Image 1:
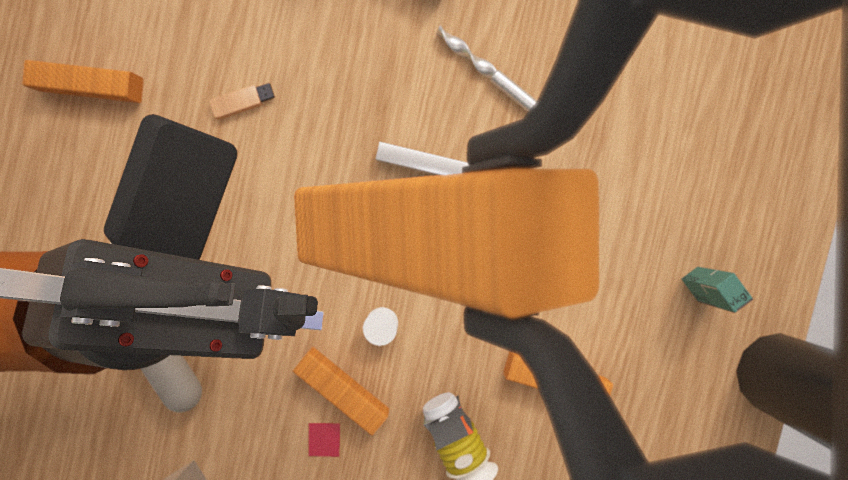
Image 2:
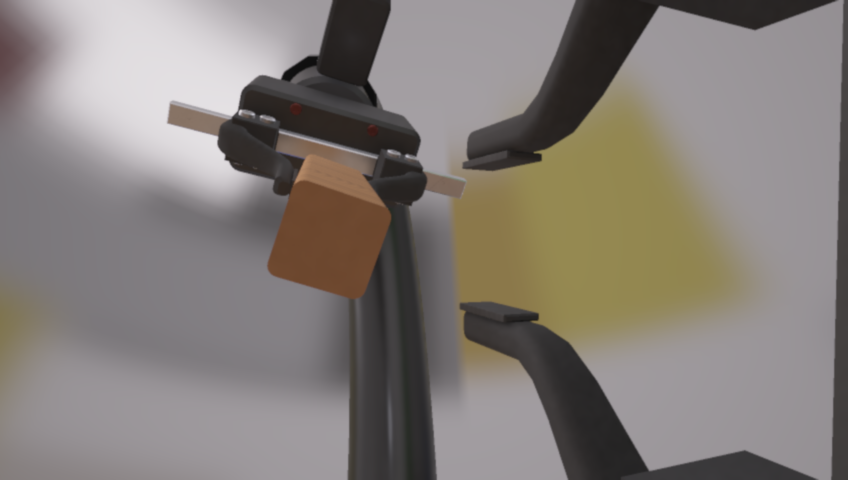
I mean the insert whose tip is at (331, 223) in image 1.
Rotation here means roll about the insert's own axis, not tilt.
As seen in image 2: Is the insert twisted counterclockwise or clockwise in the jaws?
clockwise
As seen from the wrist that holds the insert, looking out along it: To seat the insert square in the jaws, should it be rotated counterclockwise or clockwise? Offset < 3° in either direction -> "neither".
clockwise
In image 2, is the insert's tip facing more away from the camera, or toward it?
toward
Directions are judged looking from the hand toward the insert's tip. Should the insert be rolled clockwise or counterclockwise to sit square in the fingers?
clockwise
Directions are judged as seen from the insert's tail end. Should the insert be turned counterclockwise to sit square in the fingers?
no
